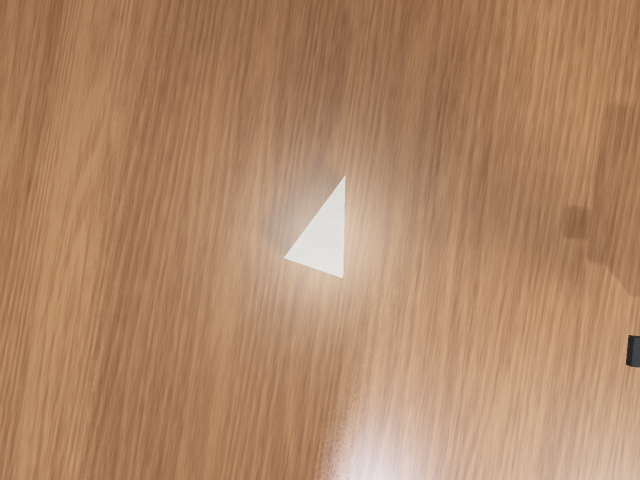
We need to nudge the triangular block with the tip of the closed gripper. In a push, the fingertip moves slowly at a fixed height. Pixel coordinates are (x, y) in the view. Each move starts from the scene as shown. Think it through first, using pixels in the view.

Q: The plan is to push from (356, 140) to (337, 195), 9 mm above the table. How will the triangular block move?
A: Center of mass: (323, 237)
The line of the push goes through the center of mass.
That leaves almost no lever to turn it.
Answer: It slides along with almost no turn.

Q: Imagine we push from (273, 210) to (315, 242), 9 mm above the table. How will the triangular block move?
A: Center of mass: (323, 237)
Looking along the push, its line passes 6 mm right of the center of mass.
Pushing on the right turns it counterclockwise.
Answer: It slides, and turns counterclockwise by about 30° (seen from above).

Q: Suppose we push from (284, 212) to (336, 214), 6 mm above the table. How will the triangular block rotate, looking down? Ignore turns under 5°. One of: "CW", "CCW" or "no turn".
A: Center of mass: (323, 237)
Looking along the push, its line passes 16 mm left of the center of mass.
Pushing on the left turns it clockwise.
Answer: CW
